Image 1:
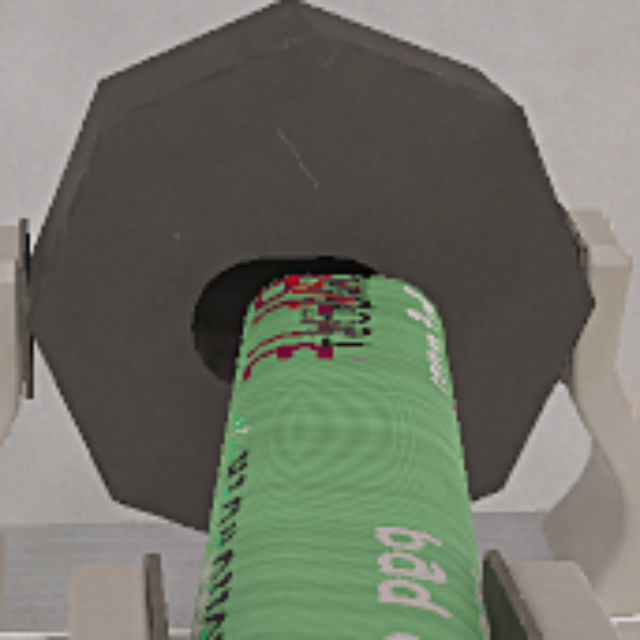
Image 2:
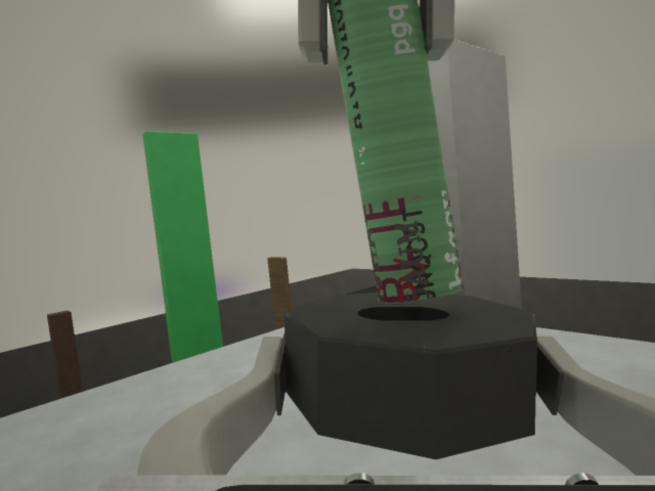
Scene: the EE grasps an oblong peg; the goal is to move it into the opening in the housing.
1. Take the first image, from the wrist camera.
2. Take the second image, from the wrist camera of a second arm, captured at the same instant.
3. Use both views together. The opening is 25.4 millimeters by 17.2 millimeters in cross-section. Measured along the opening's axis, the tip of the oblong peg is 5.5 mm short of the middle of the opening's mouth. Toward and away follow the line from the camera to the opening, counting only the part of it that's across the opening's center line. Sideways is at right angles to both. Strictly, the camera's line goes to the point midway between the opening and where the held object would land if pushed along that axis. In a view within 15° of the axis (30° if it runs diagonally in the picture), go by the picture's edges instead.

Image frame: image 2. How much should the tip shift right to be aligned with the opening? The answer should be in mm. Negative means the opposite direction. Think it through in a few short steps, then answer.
Tip at [420, 293], opening at [402, 313]
Gap along the axis ≈ 5.5 mm
Pushed straight in, it lands at [420, 312]
Its miss has a component of 17.5 px right
Scale that way ≈ 3.64 px/mm
Offset = 17.5 / 3.64 = 4.8 mm
Answer: -4.8

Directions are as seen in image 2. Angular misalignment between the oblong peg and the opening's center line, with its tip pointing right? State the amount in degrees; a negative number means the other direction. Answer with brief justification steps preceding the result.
Tip at [420, 293]
50 mm back along its center line: [390, 114]
If it were straight, that would be at [421, 111]
The difference has a component of 30.9 px left
At about 3.73 px/mm, that's 30.9 / 3.73 = 8.3 mm
Its tail end leans asin(8.3 / 50) = 10° that way, so its tip points right
Answer: 10

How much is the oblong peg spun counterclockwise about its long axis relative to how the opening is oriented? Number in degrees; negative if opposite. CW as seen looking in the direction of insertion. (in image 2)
-1

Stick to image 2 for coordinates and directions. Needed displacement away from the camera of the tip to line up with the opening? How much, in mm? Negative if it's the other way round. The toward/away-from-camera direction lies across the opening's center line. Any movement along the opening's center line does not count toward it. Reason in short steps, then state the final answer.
Image 2: tip at [420, 293], opening at [402, 313]
Image 1: tip at [342, 337], opening at [294, 324]
Let g be the gap along the axis, d the offset away from image 2's camera, and s the offset to the right in image 2
s ≈ 4.8 mm
In image 2 it looks 5.6 mm out along the axis: 0.98 g + 0.22 d = 5.6
In image 1 it looks 3.4 mm out along the axis: 0.38 g - 0.8 d + 0.46 s = 3.4
Solving: g = 5.5 mm, d = 1.1 mm
Answer: -1.1
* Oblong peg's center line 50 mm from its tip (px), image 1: [340, 534]
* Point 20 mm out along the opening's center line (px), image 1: [319, 389]
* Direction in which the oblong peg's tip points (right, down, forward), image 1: [0.17, -0.29, 0.94]
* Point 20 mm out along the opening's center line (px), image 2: [403, 241]
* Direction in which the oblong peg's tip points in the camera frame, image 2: [0.17, 0.98, 0.05]
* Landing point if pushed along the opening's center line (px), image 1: [335, 320]

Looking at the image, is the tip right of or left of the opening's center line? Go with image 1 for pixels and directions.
Right

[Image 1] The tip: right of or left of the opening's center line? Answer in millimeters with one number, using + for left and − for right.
-4.7
